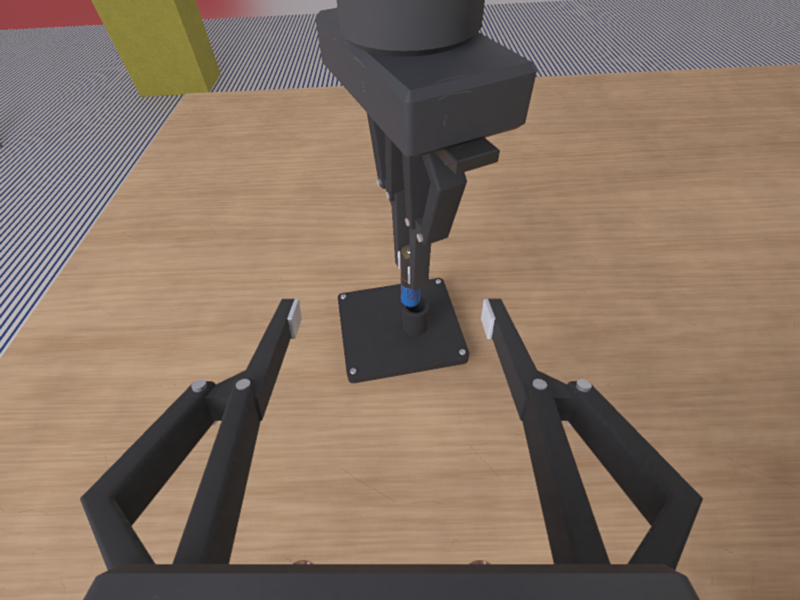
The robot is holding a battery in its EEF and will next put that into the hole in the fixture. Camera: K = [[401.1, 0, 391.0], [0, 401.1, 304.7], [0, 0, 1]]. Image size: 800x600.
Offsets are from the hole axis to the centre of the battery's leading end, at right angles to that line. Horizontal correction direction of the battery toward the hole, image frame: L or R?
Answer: R
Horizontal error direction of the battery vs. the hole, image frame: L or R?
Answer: L
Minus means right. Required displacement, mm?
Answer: -4.0 mm
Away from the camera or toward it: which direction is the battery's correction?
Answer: Away from the camera.
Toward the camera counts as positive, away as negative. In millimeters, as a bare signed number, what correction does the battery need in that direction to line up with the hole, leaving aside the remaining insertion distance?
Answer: -1.9
